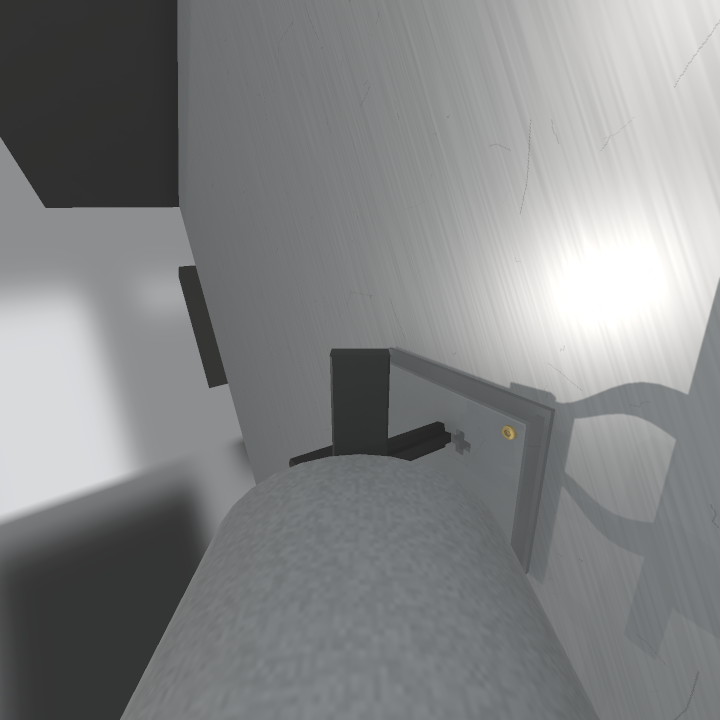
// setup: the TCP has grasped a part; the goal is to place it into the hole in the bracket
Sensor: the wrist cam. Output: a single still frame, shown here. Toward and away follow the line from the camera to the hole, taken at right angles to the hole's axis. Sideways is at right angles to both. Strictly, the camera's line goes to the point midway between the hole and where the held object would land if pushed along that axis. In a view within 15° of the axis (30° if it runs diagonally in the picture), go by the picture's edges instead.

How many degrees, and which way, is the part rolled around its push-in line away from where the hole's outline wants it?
10° counterclockwise.
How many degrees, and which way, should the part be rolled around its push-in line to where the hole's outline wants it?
10° clockwise.
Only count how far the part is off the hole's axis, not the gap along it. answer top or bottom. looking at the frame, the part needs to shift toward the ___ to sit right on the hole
bottom
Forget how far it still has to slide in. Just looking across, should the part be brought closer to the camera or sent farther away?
closer
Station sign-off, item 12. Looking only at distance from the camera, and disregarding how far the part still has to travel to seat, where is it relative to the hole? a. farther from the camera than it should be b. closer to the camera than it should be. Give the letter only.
a
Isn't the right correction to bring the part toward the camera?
Yes
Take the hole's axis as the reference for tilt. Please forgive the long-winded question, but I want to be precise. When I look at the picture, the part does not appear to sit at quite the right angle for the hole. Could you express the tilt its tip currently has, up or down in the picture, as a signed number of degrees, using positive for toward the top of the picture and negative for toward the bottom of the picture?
-3°
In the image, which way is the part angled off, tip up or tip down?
Tip down
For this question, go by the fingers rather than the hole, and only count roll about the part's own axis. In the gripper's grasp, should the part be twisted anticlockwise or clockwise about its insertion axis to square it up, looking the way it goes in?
Clockwise
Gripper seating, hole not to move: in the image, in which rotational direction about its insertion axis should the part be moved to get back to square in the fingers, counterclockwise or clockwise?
Clockwise
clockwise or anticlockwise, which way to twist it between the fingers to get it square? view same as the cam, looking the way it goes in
clockwise
